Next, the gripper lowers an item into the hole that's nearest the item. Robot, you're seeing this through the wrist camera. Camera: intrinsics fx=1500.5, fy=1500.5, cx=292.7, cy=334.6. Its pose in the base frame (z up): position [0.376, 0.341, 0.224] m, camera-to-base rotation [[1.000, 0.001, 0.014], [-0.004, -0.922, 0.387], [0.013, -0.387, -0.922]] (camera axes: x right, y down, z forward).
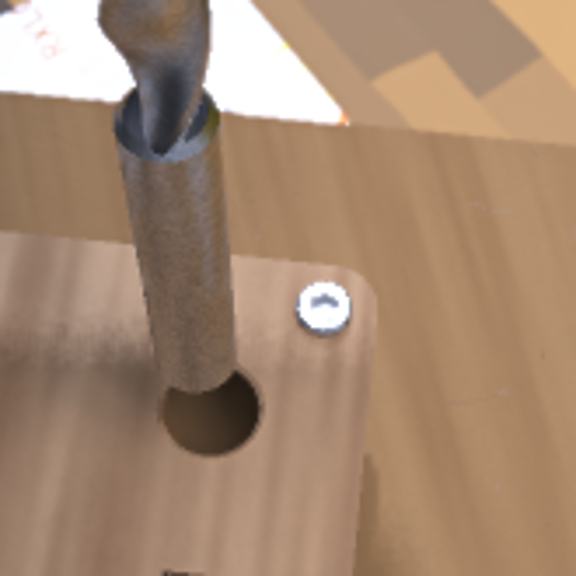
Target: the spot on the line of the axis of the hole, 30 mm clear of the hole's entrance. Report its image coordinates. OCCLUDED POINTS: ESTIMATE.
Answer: [196, 281]
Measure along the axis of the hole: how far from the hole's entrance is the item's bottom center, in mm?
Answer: 17.3 mm
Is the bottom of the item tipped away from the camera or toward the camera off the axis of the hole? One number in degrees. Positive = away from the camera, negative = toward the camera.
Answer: -4.9
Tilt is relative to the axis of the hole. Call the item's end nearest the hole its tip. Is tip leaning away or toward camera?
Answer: toward
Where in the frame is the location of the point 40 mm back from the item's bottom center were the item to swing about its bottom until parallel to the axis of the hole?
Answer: [168, 128]
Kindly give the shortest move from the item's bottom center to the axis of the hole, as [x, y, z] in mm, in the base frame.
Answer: [0.5, 1.8, 0.0]
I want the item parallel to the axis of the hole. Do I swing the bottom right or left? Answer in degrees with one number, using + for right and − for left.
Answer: -0.1
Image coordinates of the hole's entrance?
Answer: [210, 407]
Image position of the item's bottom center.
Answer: [197, 359]
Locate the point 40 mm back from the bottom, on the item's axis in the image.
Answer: [162, 84]
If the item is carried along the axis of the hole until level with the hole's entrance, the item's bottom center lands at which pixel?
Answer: [205, 423]
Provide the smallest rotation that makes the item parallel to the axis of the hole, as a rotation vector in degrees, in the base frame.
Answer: [5, 1, 0]
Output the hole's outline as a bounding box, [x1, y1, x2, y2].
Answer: [161, 361, 259, 453]
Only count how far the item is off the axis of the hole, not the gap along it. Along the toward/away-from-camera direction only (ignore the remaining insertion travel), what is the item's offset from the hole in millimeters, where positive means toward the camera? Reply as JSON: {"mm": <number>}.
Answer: {"mm": 1.7}
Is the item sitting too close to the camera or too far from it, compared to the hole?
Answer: Too close
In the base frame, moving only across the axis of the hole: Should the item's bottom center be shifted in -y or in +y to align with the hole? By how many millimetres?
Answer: +y, 1.8 mm
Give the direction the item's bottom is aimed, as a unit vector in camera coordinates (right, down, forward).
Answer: [0.00, 0.46, 0.89]
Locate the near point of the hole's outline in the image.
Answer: [215, 453]
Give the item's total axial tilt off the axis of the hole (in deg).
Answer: 4.9°
